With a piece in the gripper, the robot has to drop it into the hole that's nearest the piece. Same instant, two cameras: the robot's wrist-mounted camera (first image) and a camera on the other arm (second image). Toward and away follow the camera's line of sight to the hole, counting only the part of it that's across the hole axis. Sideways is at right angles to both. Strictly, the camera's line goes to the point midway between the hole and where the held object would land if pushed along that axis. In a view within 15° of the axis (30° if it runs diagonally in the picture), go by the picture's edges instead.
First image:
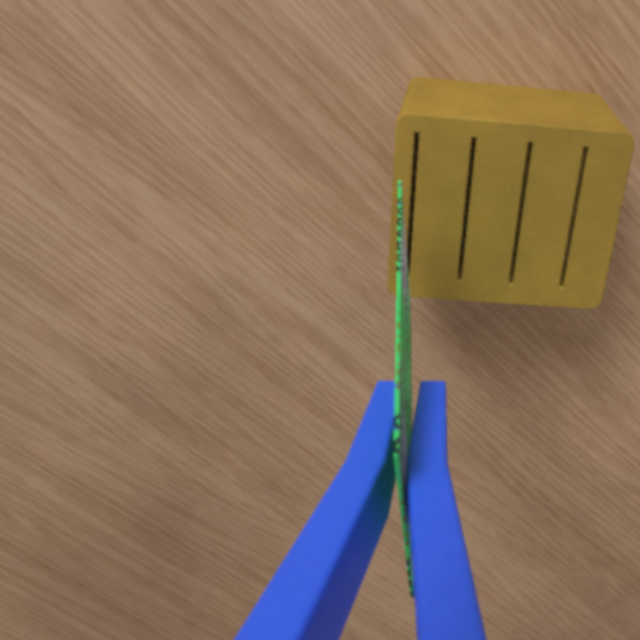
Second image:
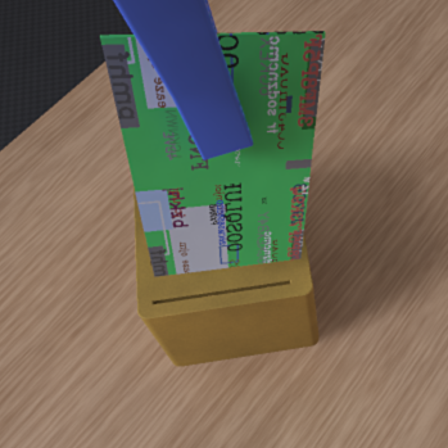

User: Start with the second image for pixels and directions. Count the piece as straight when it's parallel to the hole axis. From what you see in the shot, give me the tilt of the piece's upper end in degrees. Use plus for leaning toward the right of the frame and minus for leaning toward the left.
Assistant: 11°
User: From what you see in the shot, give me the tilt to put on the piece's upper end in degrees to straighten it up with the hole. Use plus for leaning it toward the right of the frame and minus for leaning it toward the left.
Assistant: -11°
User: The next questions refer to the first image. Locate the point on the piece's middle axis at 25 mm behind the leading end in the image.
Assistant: (405, 307)
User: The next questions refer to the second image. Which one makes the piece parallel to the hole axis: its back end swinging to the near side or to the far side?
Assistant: Near side
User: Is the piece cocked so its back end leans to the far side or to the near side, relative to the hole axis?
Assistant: Far side
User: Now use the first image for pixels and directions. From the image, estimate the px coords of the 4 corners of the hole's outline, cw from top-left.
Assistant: (414, 135), (419, 135), (409, 275), (405, 274)
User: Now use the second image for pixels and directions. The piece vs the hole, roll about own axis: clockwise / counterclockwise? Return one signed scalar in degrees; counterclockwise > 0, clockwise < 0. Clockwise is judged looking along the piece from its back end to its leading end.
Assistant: 6
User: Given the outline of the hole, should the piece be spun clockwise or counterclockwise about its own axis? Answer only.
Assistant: Clockwise
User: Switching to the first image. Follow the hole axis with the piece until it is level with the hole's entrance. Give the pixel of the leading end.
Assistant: (409, 224)
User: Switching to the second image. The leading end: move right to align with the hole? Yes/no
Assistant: No
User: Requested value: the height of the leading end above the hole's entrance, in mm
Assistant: 17
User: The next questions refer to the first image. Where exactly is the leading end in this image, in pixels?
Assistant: (405, 249)
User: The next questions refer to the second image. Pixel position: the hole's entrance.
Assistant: (222, 291)
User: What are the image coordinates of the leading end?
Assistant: (229, 266)
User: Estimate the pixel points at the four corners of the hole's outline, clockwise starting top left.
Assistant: (155, 300), (287, 280), (288, 283), (155, 303)
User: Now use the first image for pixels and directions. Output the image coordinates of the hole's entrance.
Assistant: (411, 208)
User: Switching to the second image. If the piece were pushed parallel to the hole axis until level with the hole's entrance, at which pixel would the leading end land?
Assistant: (238, 290)
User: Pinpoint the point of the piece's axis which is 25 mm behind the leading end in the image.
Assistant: (227, 217)
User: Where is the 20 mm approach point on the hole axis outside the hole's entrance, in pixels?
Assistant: (210, 263)
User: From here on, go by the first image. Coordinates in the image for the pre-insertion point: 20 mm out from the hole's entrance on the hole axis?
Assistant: (406, 237)
